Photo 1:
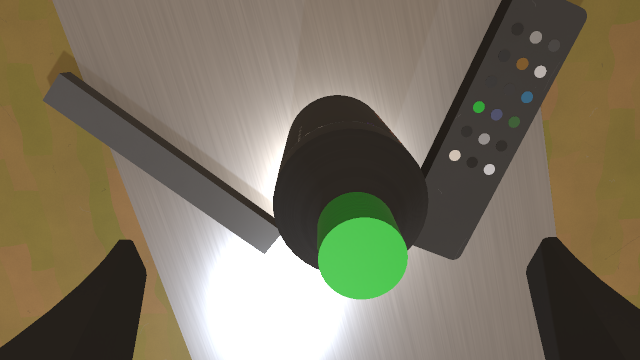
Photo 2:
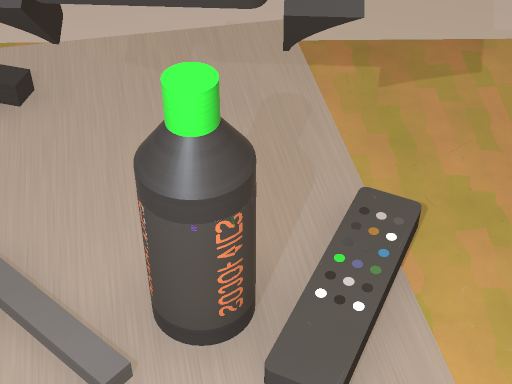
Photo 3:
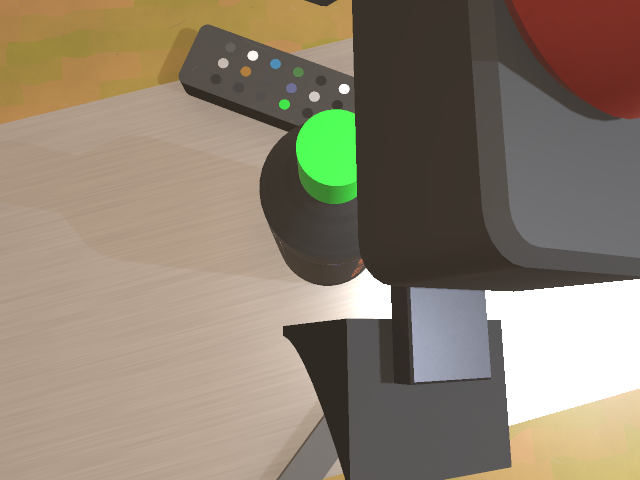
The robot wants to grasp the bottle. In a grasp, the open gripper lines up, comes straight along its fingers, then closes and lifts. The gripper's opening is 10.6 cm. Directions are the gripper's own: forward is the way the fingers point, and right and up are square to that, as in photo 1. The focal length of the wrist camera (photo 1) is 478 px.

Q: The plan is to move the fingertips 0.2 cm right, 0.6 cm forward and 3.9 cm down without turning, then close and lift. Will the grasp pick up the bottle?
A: No.

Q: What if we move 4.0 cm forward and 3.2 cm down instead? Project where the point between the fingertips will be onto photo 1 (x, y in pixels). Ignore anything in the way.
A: (331, 214)

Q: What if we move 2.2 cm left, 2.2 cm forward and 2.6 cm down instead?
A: (268, 244)
